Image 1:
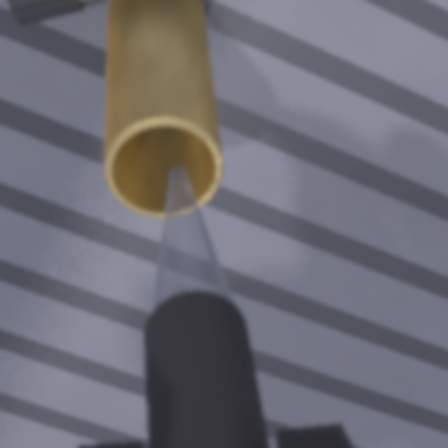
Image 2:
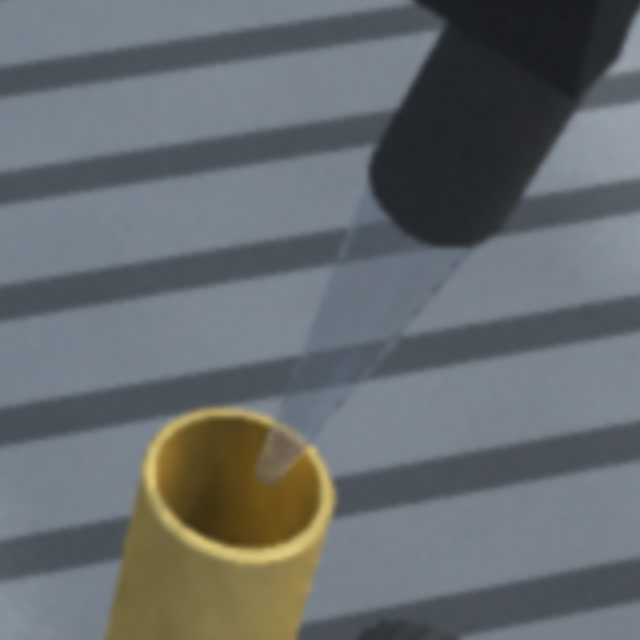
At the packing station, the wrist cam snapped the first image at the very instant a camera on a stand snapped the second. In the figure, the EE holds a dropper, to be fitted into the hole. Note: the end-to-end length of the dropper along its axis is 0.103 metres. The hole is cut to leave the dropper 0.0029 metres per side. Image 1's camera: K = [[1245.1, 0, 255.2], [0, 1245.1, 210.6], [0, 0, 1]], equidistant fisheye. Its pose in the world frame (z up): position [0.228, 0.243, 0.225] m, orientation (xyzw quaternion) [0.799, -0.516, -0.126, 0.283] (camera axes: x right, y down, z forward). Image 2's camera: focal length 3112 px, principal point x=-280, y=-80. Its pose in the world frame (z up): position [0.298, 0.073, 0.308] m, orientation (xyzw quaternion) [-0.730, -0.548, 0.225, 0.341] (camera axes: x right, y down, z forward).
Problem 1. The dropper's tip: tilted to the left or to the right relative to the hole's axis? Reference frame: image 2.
Left

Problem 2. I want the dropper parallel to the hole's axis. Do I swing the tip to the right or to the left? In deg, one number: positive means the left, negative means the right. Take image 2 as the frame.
-9

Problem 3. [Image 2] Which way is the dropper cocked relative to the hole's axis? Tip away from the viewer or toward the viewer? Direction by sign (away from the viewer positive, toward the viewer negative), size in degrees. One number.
+6

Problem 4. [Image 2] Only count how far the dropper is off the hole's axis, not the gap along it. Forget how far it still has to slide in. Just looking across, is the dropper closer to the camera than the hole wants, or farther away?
closer

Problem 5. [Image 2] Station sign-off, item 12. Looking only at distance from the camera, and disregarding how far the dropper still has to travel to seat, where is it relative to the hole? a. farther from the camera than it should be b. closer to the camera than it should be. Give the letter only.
b
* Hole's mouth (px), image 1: x=163, y=170
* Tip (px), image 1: x=178, y=171
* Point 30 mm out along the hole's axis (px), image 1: x=170, y=286
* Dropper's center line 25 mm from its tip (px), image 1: x=185, y=242
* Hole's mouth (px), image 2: x=238, y=481
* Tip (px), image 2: x=266, y=475
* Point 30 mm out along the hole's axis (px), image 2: x=287, y=285
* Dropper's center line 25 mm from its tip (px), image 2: x=346, y=341
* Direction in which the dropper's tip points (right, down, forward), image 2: [-0.16, 0.63, 0.76]
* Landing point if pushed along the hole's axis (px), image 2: x=255, y=517
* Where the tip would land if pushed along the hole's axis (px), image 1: x=176, y=148

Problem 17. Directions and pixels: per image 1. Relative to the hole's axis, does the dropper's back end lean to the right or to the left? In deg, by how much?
Right, 1°

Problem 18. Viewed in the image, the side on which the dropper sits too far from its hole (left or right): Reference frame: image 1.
Right

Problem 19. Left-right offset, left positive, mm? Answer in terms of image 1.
-2 mm
